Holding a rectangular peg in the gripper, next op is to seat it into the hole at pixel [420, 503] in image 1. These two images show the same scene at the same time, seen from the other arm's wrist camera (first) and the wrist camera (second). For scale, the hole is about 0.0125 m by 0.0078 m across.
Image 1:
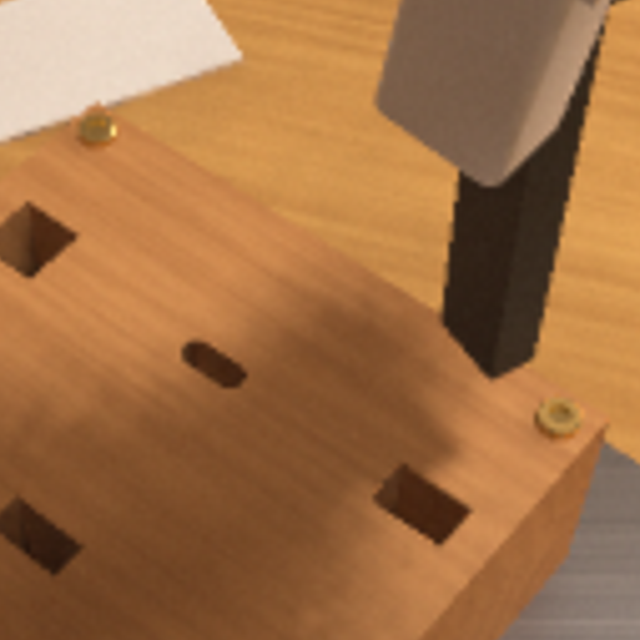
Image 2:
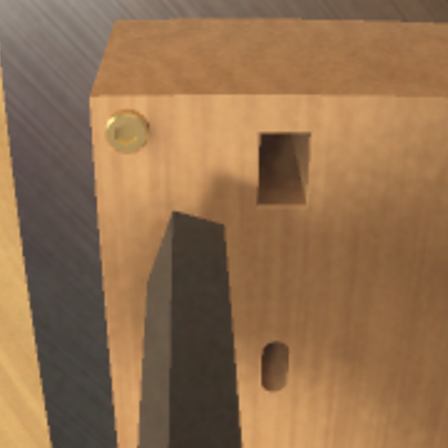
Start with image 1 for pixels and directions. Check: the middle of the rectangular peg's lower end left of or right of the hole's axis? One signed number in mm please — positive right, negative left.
5
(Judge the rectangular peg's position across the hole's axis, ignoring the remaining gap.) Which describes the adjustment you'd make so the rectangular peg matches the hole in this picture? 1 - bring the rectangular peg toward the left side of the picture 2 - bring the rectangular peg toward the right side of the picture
1
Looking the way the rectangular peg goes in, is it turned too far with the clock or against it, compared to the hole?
With it
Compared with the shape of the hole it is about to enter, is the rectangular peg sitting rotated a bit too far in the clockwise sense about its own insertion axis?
Yes
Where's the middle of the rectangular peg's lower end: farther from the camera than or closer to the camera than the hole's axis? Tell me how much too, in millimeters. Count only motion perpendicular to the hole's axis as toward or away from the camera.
farther, 14 mm
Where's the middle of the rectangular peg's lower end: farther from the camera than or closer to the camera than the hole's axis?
farther
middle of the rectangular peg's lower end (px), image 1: [486, 340]
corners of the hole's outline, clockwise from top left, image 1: [401, 462], [472, 509], [439, 546], [368, 498]
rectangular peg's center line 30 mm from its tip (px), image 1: [511, 194]
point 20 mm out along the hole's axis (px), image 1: [432, 425]
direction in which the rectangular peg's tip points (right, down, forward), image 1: [0.05, 0.53, 0.84]
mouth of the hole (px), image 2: [284, 170]
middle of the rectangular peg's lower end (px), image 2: [185, 253]
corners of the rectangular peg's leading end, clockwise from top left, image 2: [172, 210], [224, 224], [196, 295], [147, 282]
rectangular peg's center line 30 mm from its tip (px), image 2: [185, 399]
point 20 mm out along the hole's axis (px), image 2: [295, 234]
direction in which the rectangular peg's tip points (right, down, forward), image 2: [-0.02, -0.53, 0.85]
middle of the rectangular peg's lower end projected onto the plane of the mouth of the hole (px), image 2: [187, 182]
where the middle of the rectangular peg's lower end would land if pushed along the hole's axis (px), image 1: [470, 428]
